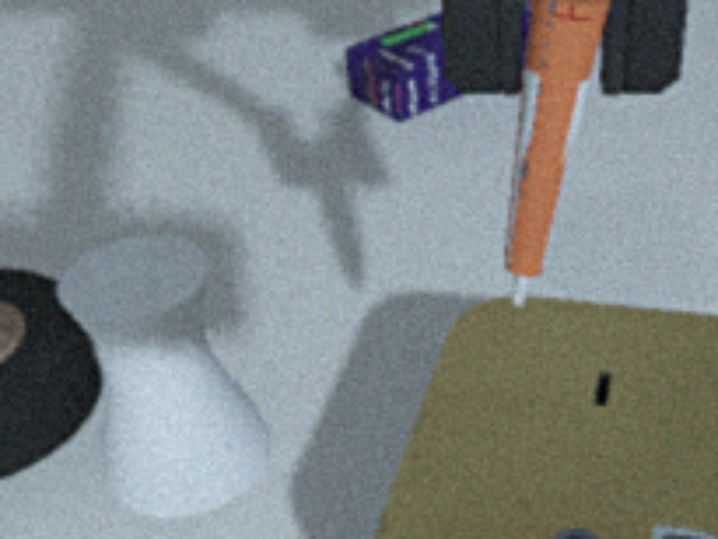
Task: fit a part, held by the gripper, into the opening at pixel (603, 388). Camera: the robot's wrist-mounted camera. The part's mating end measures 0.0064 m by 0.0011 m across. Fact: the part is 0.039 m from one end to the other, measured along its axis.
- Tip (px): (517, 292)
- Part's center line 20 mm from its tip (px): (542, 148)
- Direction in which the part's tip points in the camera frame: [-0.14, 0.80, 0.58]
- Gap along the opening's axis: 2.36 cm
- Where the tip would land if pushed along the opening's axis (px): (518, 424)

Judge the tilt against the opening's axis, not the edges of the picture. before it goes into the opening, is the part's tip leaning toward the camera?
yes

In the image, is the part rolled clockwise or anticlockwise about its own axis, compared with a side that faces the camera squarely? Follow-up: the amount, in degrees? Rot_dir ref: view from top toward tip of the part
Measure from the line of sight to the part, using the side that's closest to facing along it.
Can't tell exactly from this view: somewhere between 18° clockwise and 10° anticlockwise. A closer look or another angle would help.

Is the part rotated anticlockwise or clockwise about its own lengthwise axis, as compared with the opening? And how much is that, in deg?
Can't tell exactly from this view: somewhere between 14° clockwise and 14° anticlockwise. I'd look again from closer, or from another side.

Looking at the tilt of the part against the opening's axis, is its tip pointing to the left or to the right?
Left

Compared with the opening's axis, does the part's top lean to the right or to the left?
Right

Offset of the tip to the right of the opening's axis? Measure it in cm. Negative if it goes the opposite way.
-1.20

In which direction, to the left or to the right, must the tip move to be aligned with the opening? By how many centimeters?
1.20 cm right

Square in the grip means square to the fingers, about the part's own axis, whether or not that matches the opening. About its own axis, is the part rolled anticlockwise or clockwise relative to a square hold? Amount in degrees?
Hard to tell from this view: somewhere between 18° clockwise and 10° anticlockwise. A closer look or another angle would help.

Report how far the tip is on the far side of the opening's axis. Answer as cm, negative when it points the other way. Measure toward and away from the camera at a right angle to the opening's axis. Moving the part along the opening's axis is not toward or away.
-0.80

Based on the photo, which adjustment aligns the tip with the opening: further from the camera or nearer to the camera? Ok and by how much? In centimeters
0.80 cm further
